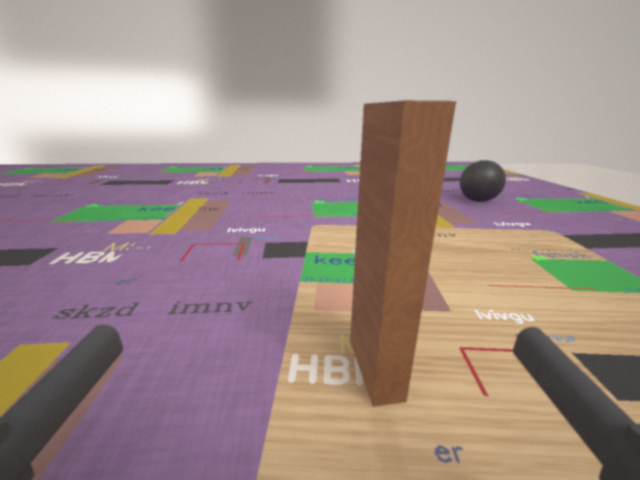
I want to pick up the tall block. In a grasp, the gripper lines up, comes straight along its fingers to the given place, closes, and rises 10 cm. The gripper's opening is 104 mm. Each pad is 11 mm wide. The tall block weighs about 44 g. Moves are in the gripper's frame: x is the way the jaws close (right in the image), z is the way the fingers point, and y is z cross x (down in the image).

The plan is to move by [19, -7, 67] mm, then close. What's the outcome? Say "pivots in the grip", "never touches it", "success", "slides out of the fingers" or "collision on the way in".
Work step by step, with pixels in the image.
Open fingertips: [247, 227] and [473, 228]
Their height above the table: 66 mm
Way in: clear.
The fingers overlap it by 40 mm from their tips.
Width at the pads: 16 mm
Once gripped, the pads press on it about 5° from head-on.
Weight: about 44 g
Center of mass: [386, 259]
The pads can hold that.
Answer: success

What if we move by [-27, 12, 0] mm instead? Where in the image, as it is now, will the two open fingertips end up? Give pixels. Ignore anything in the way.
[35, 374] and [406, 375]

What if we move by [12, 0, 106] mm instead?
[251, 214] and [429, 216]
